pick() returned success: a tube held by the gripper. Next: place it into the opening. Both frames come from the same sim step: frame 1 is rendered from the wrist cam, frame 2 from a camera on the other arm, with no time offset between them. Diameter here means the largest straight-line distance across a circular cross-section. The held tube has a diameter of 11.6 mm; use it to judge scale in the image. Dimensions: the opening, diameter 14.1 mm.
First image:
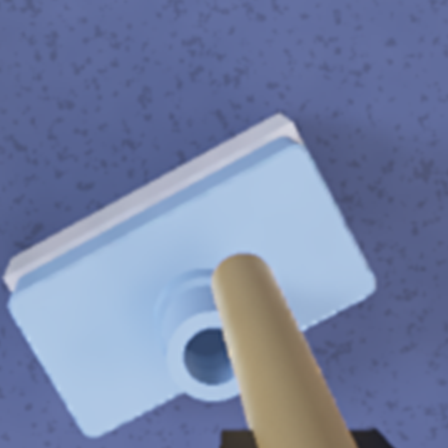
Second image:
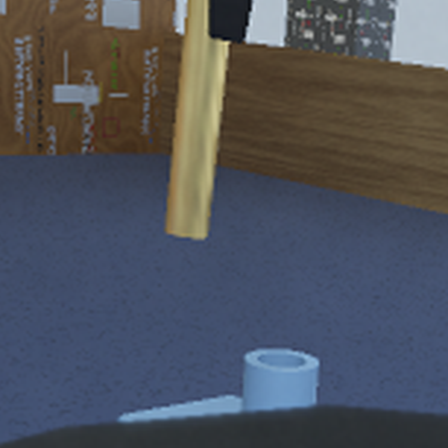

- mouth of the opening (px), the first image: (213, 356)
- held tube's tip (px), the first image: (243, 282)
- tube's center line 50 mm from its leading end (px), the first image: (294, 421)
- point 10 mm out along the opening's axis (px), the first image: (218, 374)
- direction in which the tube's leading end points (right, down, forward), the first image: [0.00, -0.21, 0.98]
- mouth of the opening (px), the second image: (282, 360)
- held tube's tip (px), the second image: (186, 233)
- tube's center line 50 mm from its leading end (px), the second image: (206, 43)
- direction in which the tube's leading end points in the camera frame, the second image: [-0.17, 0.95, 0.28]
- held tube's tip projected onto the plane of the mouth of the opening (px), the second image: (180, 356)
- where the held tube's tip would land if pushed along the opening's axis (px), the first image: (221, 233)
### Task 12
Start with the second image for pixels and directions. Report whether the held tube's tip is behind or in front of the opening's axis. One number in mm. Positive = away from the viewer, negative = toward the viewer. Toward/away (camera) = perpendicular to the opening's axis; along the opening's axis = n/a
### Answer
-3
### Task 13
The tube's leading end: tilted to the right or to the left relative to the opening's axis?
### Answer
left
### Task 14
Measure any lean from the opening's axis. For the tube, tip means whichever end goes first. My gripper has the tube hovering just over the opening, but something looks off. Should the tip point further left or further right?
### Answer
Further right.
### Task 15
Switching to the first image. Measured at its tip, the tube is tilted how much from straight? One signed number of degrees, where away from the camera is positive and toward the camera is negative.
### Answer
-2.7°
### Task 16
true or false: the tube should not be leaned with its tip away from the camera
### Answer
false
